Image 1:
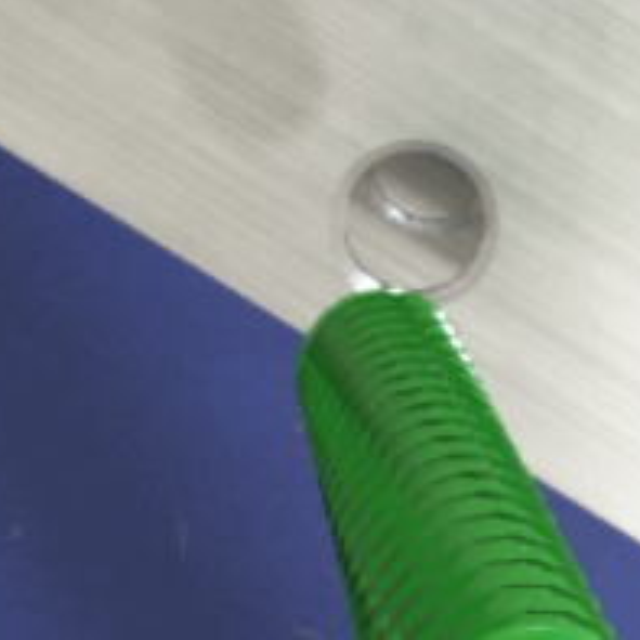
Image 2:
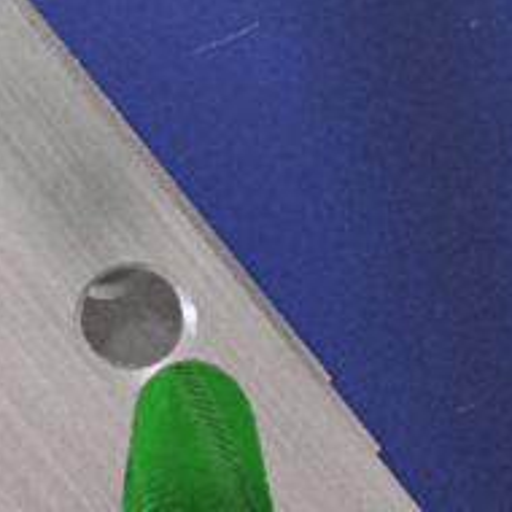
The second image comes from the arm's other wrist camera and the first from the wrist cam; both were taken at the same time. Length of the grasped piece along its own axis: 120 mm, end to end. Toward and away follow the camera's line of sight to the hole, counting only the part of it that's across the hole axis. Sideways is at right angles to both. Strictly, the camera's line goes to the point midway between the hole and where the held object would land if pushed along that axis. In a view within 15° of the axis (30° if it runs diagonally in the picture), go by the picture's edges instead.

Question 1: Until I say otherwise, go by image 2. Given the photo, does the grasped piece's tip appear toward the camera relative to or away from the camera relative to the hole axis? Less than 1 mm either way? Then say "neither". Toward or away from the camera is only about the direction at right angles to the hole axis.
toward
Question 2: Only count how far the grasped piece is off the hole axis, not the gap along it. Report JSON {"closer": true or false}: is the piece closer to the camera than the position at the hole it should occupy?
{"closer": true}
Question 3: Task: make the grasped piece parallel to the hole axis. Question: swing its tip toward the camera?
yes
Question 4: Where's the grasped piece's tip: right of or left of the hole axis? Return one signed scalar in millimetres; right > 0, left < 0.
3.6
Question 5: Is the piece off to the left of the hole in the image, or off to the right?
It's off to the right.
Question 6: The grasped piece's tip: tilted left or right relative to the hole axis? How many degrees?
right, 8°
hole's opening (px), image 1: [413, 225]
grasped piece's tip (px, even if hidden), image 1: [377, 363]
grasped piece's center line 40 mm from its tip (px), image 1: [454, 571]
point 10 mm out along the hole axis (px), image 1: [407, 245]
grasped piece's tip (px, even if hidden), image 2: [194, 422]
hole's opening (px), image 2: [134, 323]
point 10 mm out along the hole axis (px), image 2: [143, 347]
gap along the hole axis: 42.9 mm
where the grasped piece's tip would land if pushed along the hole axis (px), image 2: [145, 304]
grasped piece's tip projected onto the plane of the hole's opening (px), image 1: [407, 256]
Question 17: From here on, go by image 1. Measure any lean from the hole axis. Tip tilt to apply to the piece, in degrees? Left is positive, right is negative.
-17°
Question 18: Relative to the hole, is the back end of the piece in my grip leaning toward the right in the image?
Yes
